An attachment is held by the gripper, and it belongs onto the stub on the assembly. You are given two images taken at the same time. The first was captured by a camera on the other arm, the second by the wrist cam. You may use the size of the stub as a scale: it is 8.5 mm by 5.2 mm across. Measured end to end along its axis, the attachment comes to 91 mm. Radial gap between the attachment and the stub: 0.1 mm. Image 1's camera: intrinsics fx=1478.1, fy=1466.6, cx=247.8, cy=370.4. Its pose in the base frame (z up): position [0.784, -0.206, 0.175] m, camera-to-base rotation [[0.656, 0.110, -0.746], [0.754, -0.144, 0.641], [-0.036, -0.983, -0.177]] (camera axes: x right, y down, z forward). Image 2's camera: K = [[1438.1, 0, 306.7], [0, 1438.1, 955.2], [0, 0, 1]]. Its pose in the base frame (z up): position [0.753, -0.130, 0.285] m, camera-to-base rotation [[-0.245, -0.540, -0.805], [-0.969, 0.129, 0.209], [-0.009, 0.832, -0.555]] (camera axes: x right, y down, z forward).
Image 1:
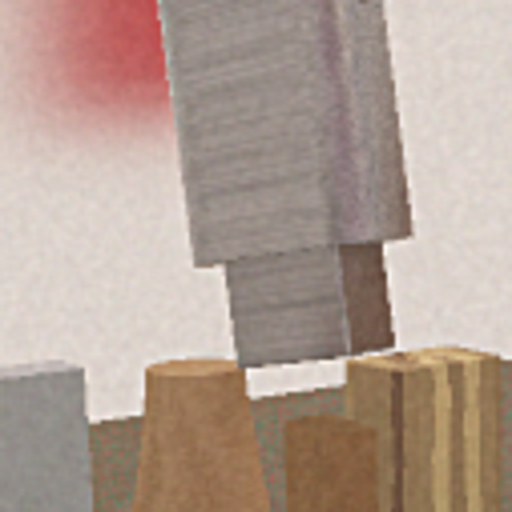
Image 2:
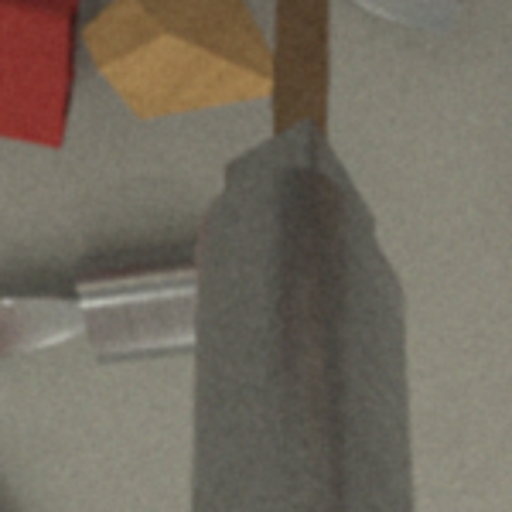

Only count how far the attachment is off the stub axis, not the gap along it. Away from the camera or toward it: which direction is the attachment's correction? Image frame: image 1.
Toward the camera.

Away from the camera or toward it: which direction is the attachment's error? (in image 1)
Away from the camera.

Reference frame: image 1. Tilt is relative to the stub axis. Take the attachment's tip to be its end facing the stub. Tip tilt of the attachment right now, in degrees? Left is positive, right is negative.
-5.8°

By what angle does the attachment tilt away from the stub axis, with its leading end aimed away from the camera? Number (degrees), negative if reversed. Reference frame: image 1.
-8.0

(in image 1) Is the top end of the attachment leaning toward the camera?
No

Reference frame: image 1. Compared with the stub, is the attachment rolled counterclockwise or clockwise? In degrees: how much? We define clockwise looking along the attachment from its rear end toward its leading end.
counterclockwise, 30.0°

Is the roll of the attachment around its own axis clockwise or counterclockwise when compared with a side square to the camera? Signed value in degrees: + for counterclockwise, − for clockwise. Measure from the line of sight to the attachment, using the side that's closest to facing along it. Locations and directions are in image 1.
-31.6
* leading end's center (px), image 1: (316, 359)
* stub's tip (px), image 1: (329, 424)
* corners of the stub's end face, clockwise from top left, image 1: (283, 420), (330, 413), (376, 428), (327, 436)
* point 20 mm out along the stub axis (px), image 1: (323, 214)
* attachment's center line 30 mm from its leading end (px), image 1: (275, 46)
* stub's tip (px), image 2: (300, 141)
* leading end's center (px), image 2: (302, 192)
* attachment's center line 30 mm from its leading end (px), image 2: (305, 440)
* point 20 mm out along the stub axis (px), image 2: (297, 260)
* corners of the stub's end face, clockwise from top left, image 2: (271, 93), (328, 93), (327, 186), (273, 186)
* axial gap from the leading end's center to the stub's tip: 6.1 mm
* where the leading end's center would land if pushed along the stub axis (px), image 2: (302, 158)
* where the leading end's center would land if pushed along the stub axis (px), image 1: (318, 421)
